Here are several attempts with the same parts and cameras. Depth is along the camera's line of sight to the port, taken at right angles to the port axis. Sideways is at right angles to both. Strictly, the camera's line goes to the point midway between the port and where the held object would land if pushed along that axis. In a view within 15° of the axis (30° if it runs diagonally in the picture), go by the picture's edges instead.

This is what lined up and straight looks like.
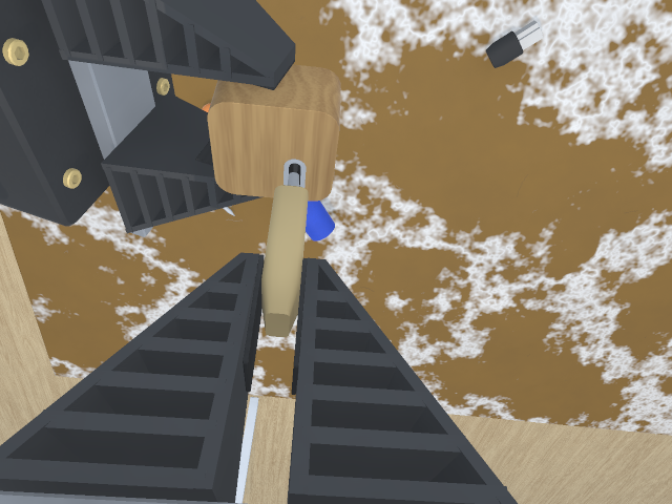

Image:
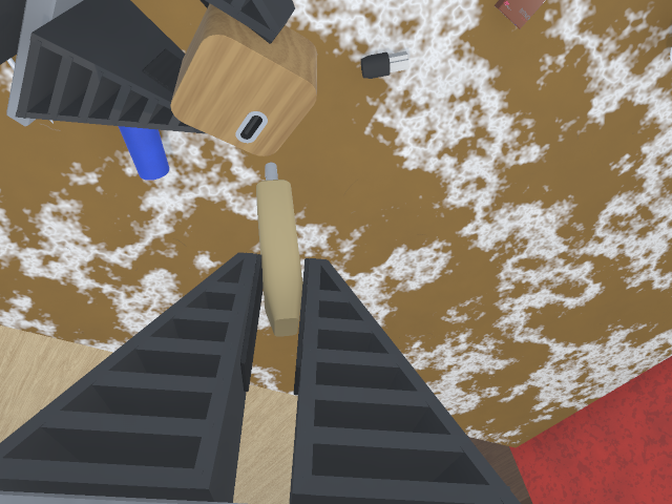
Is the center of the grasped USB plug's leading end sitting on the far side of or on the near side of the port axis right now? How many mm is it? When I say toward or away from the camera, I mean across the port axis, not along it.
Near side, 1.7 mm

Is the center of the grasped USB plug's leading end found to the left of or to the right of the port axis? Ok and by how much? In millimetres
Right, 5.5 mm

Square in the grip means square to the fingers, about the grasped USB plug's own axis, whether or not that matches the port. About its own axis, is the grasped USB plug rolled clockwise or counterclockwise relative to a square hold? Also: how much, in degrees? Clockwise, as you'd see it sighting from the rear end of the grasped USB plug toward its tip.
Clockwise, 1°

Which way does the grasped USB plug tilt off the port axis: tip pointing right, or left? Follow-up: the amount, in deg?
Left, 8°

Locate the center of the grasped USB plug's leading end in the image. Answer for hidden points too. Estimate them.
(270,173)

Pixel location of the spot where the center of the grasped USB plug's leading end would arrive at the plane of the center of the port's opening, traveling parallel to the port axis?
(274,125)

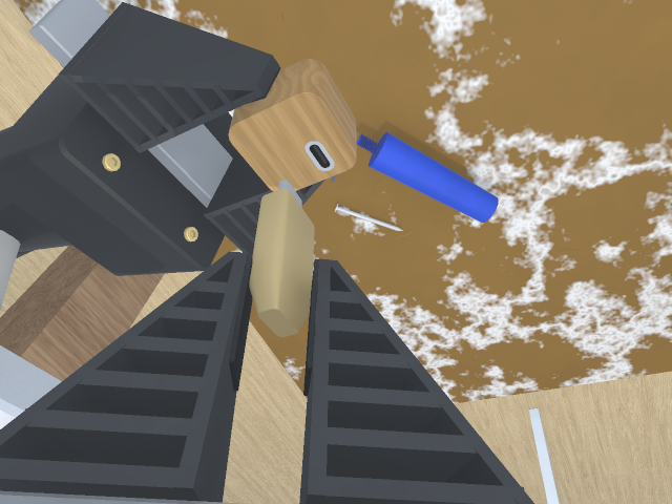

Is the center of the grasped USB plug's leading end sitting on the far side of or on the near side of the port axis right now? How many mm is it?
Near side, 4.9 mm

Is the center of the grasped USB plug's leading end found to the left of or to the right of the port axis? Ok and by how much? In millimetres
Left, 6.5 mm

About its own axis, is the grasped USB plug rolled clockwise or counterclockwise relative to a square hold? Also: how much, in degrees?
Counterclockwise, 31°

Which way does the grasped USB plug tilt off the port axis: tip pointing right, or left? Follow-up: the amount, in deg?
Left, 1°

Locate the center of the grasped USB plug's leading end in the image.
(290,192)

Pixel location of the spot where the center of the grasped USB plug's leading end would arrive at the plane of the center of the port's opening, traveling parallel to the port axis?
(296,139)

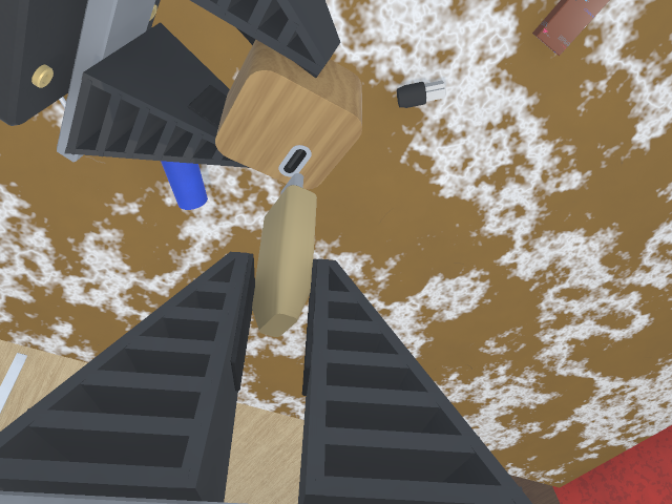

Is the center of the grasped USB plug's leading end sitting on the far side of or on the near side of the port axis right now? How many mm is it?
0.0 mm

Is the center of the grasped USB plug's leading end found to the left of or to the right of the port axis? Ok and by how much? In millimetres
0.0 mm

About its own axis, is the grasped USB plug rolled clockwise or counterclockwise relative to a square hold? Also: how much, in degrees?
Clockwise, 26°

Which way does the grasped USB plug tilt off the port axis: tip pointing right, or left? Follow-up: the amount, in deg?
0°

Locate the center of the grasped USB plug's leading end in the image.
(292,184)

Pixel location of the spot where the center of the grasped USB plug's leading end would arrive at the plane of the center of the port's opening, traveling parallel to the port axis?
(294,161)

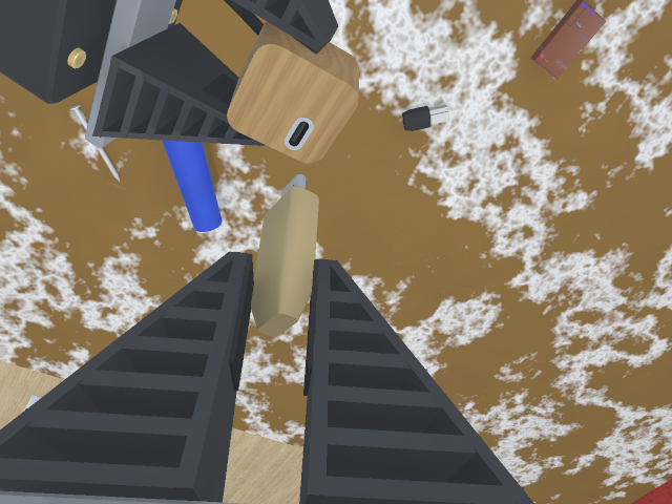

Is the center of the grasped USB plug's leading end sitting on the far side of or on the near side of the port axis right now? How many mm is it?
Near side, 1.5 mm

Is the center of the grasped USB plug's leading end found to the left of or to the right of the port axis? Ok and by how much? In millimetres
Right, 0.6 mm

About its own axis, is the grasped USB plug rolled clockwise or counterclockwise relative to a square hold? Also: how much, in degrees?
Clockwise, 30°

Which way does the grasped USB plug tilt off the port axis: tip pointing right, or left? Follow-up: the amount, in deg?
Left, 1°

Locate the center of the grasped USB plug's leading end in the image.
(293,184)

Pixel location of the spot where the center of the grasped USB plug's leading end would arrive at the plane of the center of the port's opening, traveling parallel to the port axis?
(301,129)

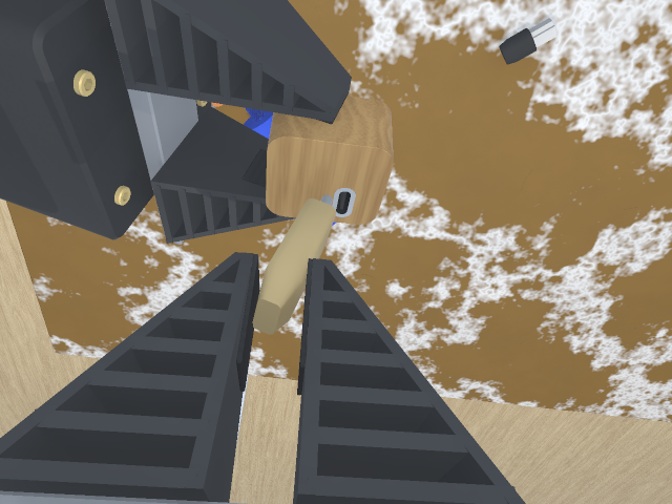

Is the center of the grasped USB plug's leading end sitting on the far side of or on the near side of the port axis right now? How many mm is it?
Near side, 0.9 mm

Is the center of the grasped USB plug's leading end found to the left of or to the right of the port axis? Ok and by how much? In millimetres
Left, 4.4 mm

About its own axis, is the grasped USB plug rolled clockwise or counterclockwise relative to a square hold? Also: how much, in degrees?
Clockwise, 10°

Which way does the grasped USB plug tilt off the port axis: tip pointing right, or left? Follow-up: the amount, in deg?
Right, 14°

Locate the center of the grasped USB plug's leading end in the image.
(324,208)

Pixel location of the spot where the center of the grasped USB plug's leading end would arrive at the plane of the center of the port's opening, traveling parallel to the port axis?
(325,199)

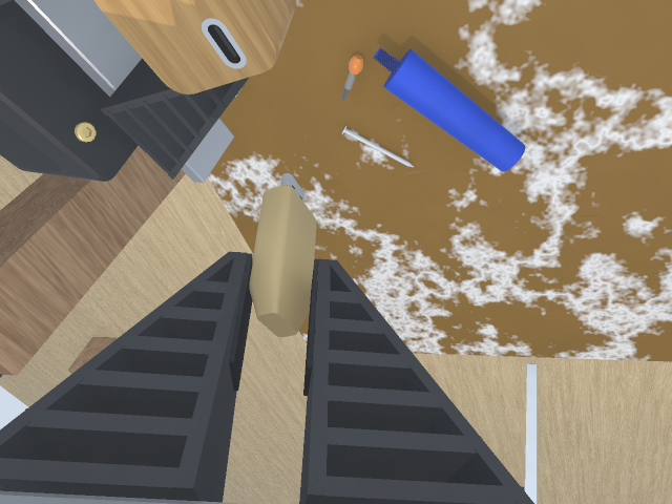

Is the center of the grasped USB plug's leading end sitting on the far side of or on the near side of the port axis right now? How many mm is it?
Far side, 23.6 mm

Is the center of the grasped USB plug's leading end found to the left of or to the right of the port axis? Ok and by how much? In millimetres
Right, 22.5 mm

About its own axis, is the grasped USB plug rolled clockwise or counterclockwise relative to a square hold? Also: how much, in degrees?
Counterclockwise, 30°

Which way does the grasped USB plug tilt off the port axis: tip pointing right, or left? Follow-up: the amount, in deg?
Left, 5°

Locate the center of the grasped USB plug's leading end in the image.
(293,184)

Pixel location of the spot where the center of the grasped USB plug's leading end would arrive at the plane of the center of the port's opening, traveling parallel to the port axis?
(299,162)

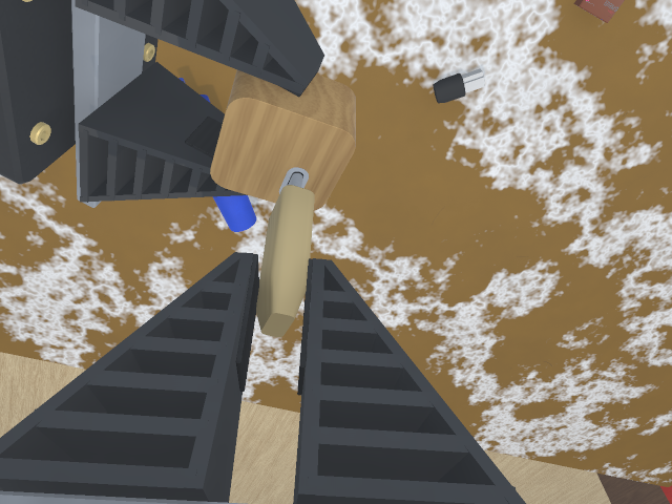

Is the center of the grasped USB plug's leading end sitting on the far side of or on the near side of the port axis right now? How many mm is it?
0.0 mm

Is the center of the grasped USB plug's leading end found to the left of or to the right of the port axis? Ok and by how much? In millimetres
0.0 mm

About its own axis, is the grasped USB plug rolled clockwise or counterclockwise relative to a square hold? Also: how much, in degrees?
Clockwise, 16°

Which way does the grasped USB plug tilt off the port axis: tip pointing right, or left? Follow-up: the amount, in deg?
0°

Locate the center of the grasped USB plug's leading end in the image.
(293,184)

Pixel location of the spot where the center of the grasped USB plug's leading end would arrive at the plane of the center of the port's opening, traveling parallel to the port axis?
(293,184)
